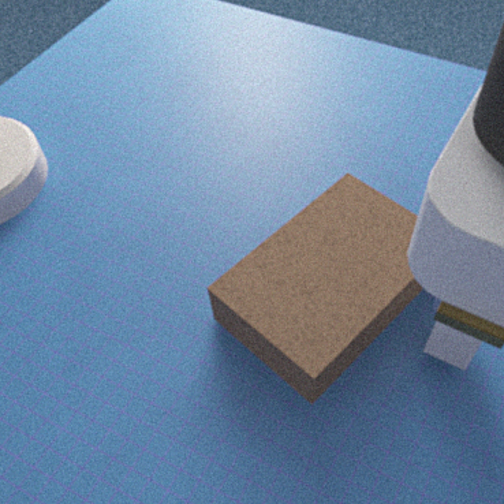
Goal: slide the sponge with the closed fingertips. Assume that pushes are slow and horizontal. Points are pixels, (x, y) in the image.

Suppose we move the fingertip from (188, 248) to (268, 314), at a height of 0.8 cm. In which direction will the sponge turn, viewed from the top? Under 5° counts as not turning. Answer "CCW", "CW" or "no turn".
CCW
